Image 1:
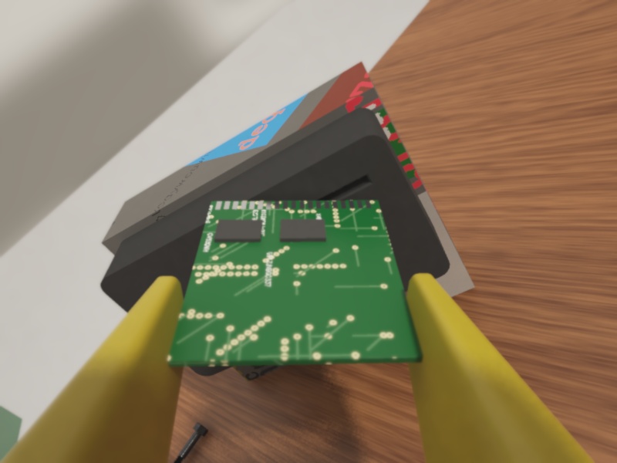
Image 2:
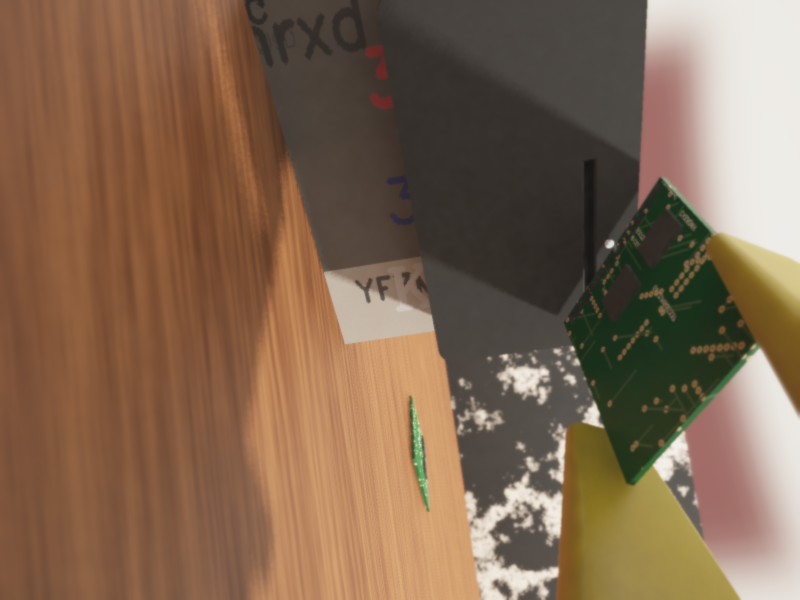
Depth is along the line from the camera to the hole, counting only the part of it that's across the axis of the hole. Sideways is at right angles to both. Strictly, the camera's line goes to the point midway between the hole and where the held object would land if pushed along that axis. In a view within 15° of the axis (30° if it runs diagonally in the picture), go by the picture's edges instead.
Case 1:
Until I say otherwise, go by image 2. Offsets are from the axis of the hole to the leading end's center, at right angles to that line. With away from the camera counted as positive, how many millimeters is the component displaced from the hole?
4 mm
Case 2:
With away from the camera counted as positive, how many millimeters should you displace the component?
-4 mm
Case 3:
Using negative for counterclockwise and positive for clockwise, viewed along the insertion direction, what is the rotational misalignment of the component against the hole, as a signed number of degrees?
+31°
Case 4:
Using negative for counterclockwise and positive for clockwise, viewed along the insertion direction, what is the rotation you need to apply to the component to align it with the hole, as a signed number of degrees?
-31°
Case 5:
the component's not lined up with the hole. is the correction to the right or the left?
to the left
